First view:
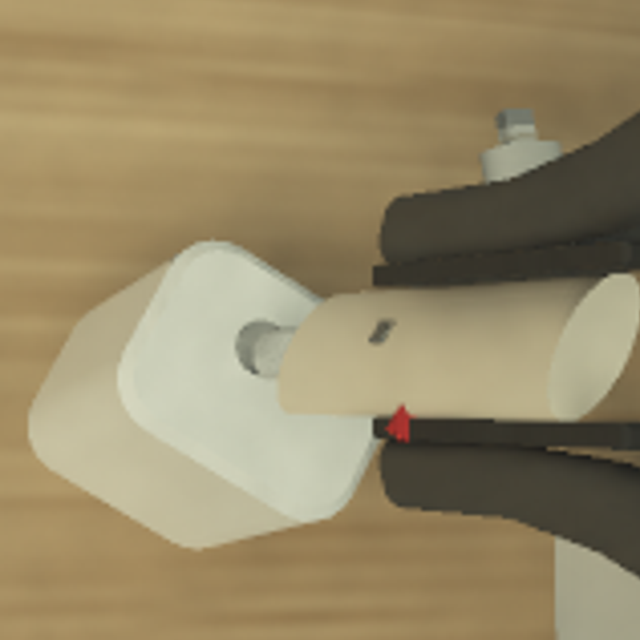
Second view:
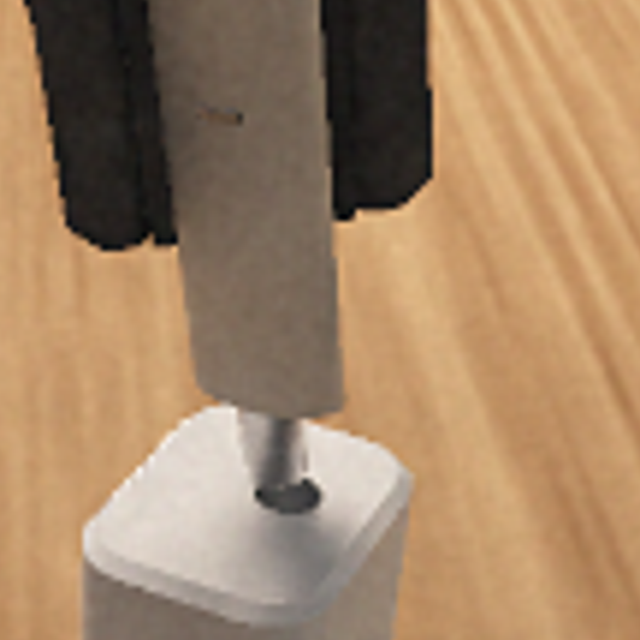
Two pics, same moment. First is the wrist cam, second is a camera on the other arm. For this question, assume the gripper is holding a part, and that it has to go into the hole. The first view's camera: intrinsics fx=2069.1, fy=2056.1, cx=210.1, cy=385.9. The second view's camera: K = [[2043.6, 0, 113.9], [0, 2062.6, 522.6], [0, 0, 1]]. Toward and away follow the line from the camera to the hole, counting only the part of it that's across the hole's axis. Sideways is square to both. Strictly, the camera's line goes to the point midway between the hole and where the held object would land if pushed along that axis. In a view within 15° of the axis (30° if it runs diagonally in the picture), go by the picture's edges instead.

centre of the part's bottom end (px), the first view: (275, 355)
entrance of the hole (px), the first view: (262, 348)
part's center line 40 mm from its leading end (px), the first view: (517, 348)
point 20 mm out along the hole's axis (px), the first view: (348, 308)
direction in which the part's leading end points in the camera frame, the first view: [-0.44, 0.00, 0.90]
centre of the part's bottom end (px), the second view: (276, 469)
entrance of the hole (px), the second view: (288, 494)
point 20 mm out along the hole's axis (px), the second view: (308, 274)
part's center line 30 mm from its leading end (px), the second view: (244, 144)
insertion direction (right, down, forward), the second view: [-0.03, 0.81, 0.59]
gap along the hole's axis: 2.6 mm
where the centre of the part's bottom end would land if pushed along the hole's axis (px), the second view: (274, 495)
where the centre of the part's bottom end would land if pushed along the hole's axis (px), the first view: (265, 360)

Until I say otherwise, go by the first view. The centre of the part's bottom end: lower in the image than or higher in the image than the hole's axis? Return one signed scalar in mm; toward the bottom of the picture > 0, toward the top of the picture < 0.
1.2

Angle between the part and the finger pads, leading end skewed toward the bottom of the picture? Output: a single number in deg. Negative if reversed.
0

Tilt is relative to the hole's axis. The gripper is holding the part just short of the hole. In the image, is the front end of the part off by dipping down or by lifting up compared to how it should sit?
up

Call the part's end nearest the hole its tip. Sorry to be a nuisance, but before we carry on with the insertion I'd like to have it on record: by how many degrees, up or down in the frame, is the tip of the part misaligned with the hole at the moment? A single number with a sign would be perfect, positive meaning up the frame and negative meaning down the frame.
+11°

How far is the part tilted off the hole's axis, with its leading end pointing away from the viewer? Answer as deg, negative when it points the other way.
-2

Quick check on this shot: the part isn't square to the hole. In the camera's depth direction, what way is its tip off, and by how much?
Toward the camera, 2°
